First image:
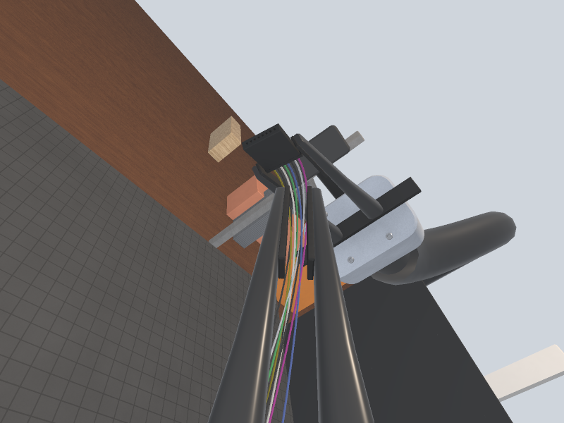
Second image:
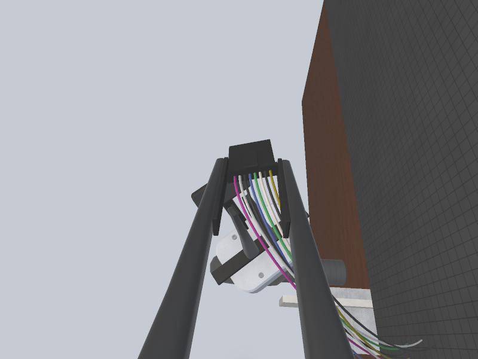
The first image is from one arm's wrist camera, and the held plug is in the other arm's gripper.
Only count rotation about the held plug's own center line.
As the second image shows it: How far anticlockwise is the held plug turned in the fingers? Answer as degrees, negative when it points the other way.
11
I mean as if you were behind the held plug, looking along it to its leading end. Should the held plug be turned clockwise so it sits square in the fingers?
Yes
